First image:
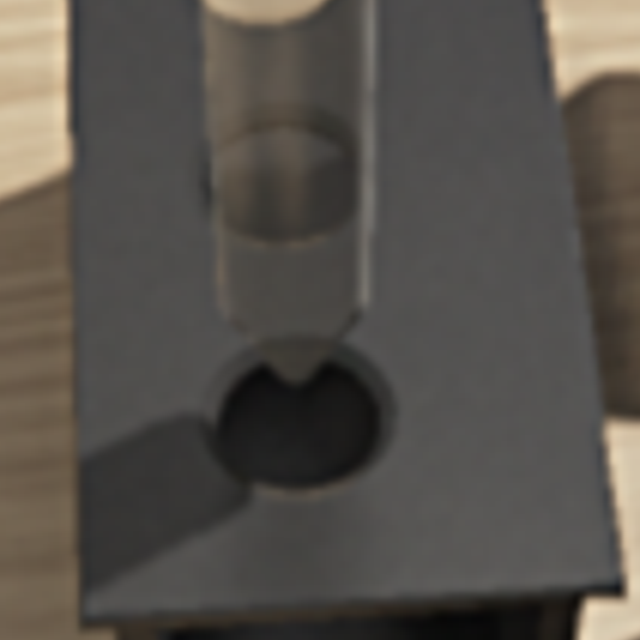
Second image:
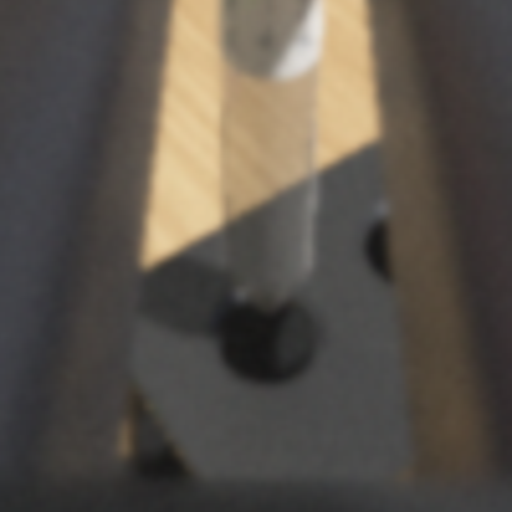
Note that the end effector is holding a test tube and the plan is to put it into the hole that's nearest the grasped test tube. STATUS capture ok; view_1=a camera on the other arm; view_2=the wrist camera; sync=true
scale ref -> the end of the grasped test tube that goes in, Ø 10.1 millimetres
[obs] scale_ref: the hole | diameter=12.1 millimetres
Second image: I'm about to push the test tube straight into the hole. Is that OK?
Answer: Yes. It's lined up and straight, so slide it straight in.
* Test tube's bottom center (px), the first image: (295, 367)
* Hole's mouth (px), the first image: (298, 415)
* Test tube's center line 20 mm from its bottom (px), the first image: (291, 187)
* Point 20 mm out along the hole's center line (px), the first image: (293, 244)
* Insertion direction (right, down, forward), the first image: [0.07, 0.48, 0.88]
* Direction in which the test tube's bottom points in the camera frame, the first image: [0.06, 0.48, 0.88]
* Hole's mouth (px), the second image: (266, 333)
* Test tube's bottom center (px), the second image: (266, 303)
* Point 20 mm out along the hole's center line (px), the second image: (267, 228)
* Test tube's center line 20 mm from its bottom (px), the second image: (267, 195)
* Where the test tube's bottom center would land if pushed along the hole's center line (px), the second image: (266, 332)
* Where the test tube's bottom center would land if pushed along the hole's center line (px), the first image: (297, 414)
